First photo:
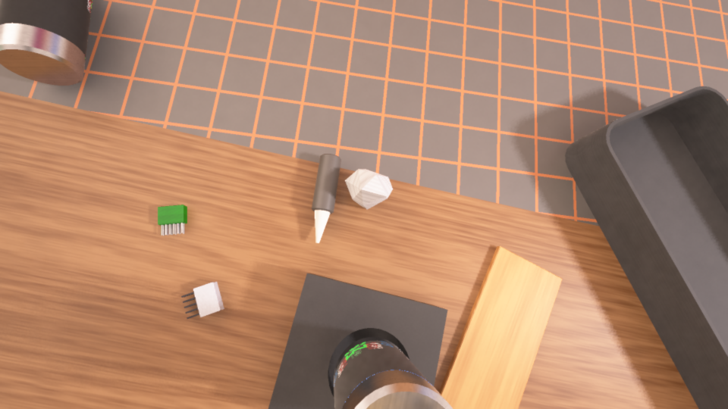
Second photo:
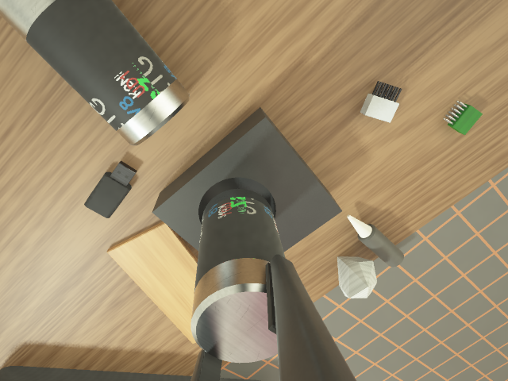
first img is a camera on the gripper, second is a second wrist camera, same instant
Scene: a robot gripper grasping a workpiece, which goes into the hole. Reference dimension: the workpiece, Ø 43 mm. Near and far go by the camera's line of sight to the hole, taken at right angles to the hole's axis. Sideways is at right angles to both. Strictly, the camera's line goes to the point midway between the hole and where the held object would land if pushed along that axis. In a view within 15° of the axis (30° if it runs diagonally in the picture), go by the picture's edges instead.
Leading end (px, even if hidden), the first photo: (371, 376)
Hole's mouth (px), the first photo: (370, 372)
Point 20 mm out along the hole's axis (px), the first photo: (375, 384)
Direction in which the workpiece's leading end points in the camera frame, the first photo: [-0.10, 0.21, 0.97]
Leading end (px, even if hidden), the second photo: (237, 218)
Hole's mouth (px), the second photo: (237, 212)
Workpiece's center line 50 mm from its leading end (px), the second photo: (242, 274)
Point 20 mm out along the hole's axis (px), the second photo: (239, 230)
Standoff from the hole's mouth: 7.4 mm
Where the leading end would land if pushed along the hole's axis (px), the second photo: (237, 212)
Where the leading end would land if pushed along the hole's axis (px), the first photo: (370, 372)

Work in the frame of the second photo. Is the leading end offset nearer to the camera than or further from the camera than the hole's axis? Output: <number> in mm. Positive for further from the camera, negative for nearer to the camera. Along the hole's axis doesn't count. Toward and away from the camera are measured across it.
-0.2

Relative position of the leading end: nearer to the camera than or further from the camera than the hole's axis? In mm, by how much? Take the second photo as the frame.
Nearer, 0.2 mm
